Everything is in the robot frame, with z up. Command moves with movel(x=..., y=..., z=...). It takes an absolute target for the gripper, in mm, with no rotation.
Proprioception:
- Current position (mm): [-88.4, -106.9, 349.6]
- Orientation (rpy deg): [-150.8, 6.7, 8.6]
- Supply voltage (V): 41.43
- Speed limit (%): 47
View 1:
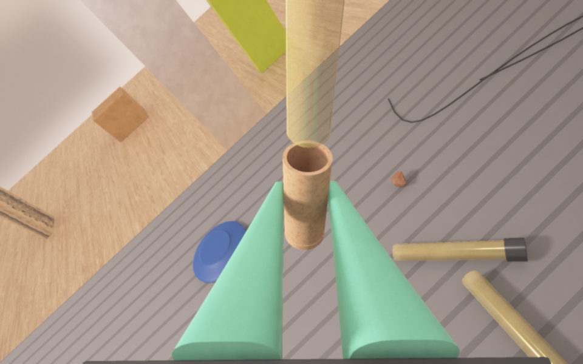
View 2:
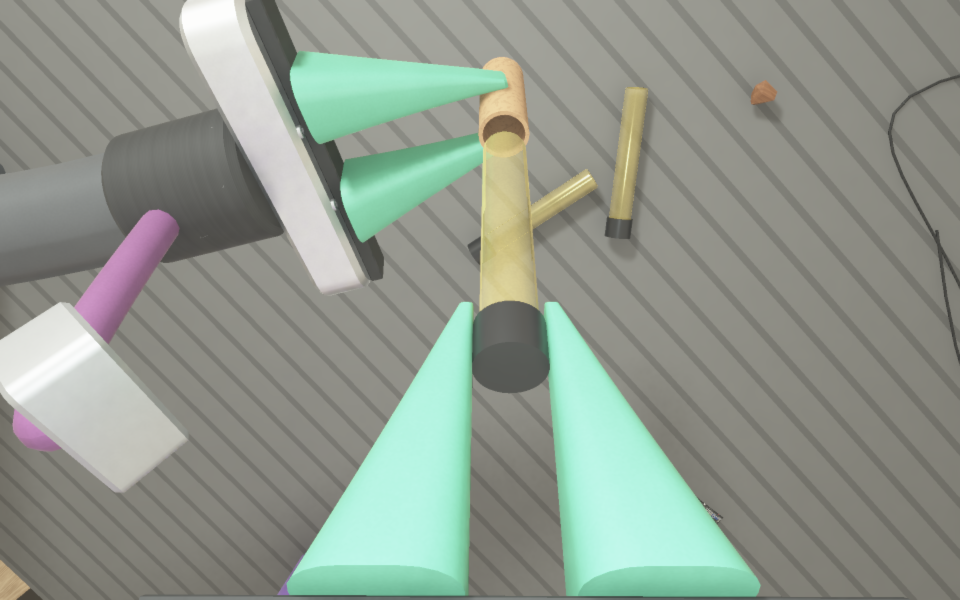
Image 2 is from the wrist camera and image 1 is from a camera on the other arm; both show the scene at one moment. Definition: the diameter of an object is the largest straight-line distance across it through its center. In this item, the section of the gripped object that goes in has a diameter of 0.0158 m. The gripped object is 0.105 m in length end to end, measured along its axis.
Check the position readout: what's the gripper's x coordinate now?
-88.4
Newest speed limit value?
47%
